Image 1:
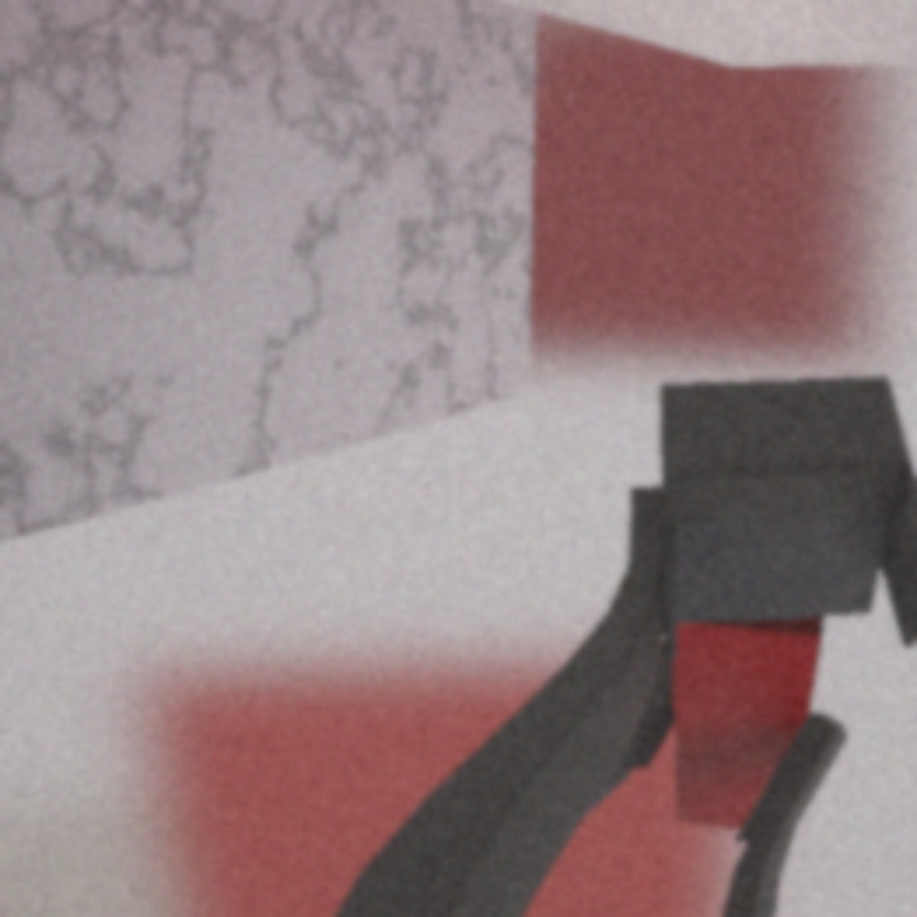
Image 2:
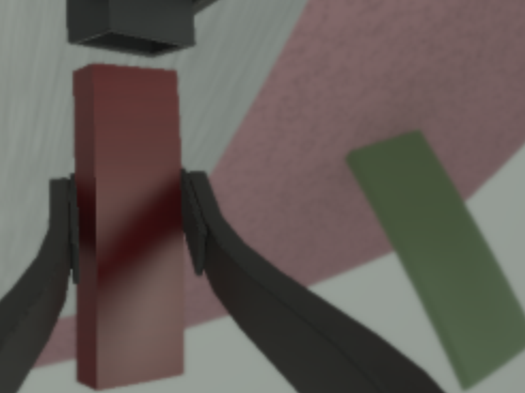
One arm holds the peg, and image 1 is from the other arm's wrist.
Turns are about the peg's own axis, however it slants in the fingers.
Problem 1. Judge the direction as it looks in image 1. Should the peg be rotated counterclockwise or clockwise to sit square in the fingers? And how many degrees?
27 deg clockwise

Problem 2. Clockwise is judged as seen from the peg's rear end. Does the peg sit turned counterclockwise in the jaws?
no

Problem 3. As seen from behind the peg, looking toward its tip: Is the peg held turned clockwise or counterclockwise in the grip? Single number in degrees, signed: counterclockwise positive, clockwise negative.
-27
